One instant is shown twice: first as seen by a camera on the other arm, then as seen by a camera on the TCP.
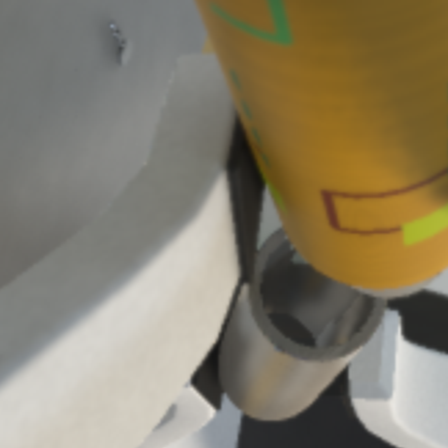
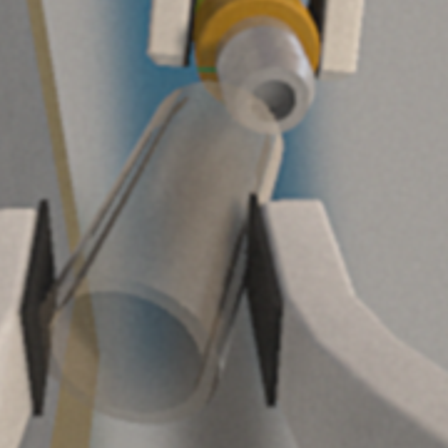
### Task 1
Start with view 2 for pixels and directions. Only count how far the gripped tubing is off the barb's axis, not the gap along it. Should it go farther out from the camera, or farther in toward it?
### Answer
Farther out from the camera, 3.8 mm.

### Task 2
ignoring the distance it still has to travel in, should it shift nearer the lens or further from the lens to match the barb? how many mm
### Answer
further from the lens, 3.8 mm

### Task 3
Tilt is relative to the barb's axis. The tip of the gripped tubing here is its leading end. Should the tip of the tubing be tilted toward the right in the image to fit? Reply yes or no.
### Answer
no

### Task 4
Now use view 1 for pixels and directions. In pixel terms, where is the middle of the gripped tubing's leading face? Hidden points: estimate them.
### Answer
(319, 285)

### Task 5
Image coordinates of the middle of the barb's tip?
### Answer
(391, 244)

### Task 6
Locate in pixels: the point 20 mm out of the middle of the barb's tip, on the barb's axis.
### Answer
(398, 294)

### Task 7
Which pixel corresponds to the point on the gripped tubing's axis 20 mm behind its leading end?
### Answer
(296, 323)

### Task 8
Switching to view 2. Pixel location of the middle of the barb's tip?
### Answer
(272, 101)

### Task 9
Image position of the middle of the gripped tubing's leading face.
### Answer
(216, 140)

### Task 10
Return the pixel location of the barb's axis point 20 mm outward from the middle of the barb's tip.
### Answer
(293, 163)

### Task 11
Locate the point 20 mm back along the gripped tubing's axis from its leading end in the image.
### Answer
(184, 215)

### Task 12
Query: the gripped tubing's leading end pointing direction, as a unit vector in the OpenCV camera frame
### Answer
[0.25, -0.48, 0.84]

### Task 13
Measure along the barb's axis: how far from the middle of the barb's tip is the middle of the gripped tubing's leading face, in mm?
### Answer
14.7 mm

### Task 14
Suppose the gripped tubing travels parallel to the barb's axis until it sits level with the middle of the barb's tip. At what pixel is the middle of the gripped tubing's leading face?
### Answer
(208, 97)

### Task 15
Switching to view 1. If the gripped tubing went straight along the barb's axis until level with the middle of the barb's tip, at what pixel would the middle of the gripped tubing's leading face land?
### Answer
(306, 248)

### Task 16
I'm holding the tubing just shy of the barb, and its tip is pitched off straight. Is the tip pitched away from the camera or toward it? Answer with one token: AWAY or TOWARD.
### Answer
TOWARD

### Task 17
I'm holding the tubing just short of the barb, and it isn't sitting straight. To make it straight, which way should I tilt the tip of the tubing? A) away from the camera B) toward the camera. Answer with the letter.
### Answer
A

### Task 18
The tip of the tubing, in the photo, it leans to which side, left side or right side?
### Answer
right

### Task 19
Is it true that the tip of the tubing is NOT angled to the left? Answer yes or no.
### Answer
yes
